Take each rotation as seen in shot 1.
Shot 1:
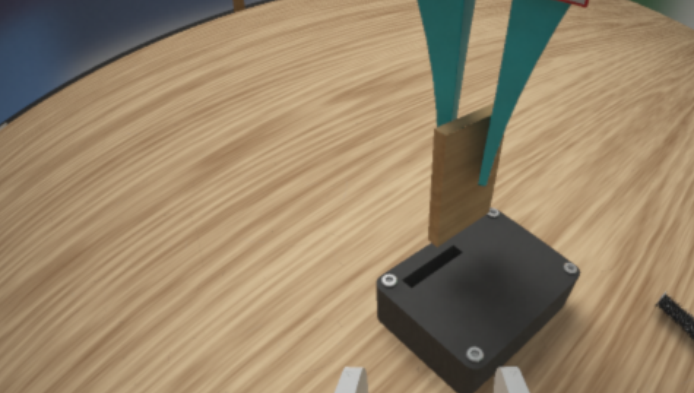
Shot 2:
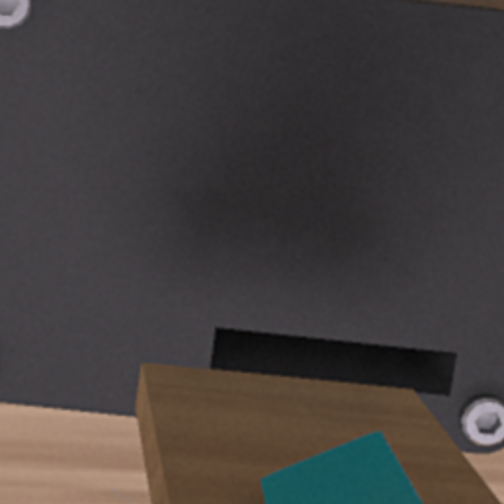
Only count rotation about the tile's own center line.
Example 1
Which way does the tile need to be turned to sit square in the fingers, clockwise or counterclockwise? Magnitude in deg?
counterclockwise, 31°
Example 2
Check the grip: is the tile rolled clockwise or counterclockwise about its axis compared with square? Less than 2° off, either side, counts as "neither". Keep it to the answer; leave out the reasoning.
clockwise
